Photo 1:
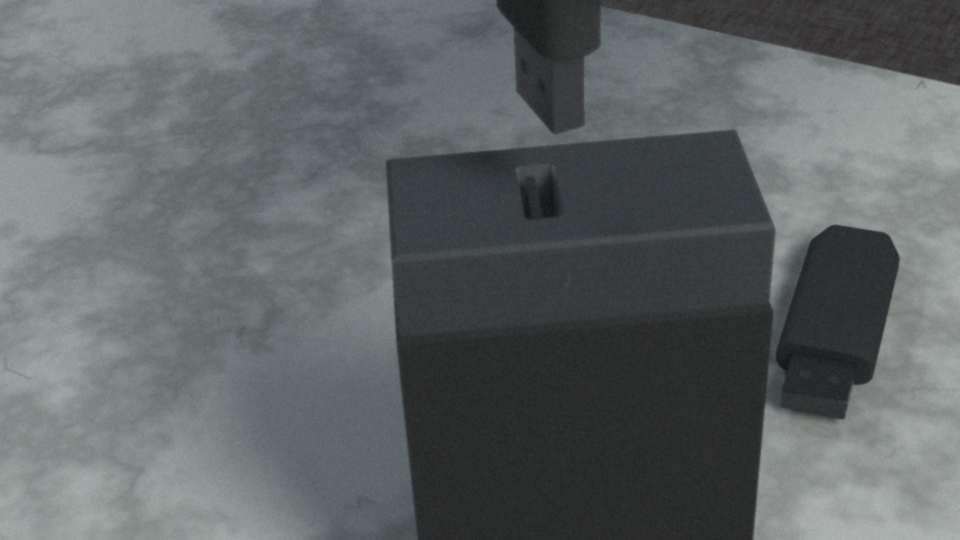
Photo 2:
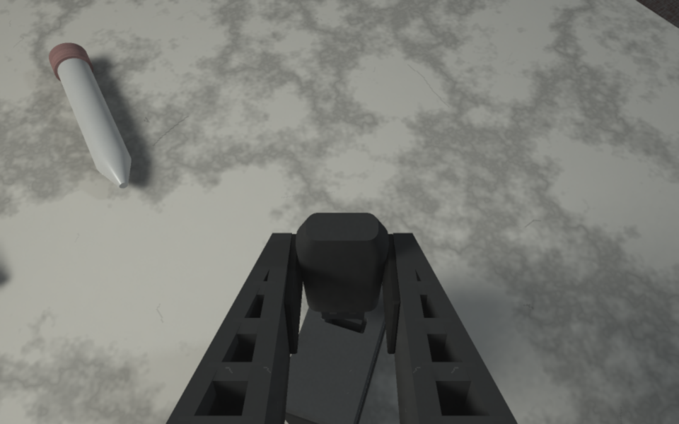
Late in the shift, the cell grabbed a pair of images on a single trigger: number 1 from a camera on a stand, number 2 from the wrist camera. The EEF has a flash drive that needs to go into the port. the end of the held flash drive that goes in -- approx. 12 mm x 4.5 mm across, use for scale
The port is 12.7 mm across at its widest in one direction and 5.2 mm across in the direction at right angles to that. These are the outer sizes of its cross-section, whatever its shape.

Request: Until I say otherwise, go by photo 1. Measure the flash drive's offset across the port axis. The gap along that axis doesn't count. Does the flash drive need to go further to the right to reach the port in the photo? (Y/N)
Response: N
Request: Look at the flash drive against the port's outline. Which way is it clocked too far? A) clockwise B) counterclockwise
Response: B
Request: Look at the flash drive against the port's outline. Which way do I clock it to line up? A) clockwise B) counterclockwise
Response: A
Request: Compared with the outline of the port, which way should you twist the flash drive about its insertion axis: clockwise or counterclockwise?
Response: Twist it clockwise.
